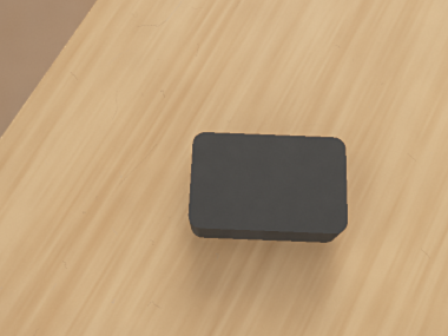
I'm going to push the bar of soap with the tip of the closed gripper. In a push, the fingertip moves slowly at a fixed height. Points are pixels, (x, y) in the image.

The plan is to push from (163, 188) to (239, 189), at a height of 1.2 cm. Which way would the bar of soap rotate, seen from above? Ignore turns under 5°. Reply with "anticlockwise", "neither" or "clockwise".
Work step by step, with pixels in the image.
In the image, it goes mostly right.
The center of mass is at (266, 188).
The push's line passes through the center of mass.
Pushing right, through the center of mass, slides it with almost no turn.
Answer: neither
